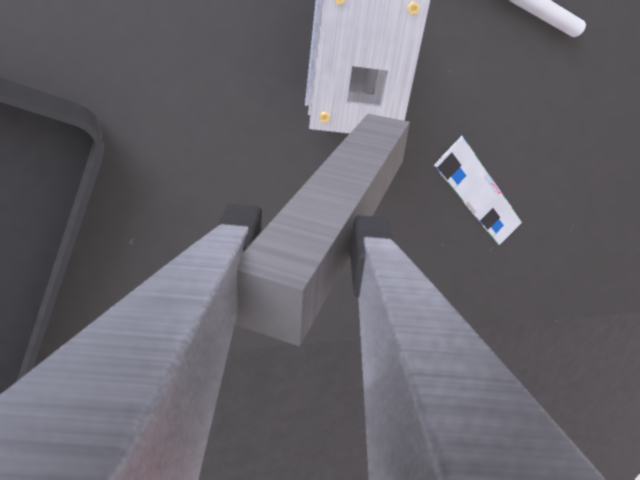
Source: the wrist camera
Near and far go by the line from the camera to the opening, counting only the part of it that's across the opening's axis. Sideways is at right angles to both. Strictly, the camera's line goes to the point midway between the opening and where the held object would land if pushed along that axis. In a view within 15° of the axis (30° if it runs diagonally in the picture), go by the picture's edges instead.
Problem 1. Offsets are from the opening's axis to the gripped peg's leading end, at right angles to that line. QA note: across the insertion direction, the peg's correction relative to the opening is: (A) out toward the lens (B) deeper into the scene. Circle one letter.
A

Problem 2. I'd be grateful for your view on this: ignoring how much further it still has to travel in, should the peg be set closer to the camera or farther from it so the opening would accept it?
closer

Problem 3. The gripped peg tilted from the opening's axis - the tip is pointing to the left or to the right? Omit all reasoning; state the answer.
right

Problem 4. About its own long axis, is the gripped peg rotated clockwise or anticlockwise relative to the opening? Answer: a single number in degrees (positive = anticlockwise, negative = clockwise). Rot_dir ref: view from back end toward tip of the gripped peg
2

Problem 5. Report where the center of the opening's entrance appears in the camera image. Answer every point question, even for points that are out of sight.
(367, 87)

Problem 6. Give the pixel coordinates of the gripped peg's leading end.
(385, 138)

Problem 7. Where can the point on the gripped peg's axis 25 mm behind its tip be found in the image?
(363, 169)

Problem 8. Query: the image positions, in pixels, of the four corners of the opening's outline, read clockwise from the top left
(352, 66), (388, 70), (381, 107), (346, 103)

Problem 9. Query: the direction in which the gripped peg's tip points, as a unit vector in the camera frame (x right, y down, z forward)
[0.34, -0.52, 0.78]

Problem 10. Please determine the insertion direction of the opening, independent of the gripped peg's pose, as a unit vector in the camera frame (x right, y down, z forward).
[-0.06, -0.51, 0.86]

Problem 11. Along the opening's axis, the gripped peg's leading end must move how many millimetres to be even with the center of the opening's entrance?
Can't tell exactly when looking along the axis: probably 31 to 51 mm. A side view would help.

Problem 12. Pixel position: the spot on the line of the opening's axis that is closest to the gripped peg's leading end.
(383, 116)

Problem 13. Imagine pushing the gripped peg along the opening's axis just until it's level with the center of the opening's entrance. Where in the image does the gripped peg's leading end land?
(368, 105)

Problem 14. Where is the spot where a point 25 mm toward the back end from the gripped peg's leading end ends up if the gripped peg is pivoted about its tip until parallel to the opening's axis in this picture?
(400, 167)

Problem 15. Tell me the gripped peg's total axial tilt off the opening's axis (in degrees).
24°
